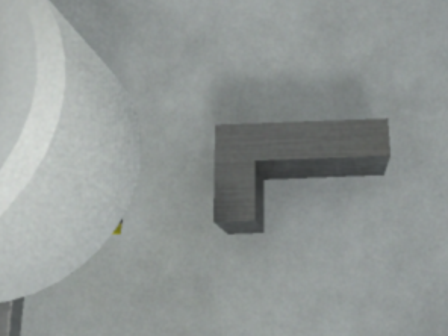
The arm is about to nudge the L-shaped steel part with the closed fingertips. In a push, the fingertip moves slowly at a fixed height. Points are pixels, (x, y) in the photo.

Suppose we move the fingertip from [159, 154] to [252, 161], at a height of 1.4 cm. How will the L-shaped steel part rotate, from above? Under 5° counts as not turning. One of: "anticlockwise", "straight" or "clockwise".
straight
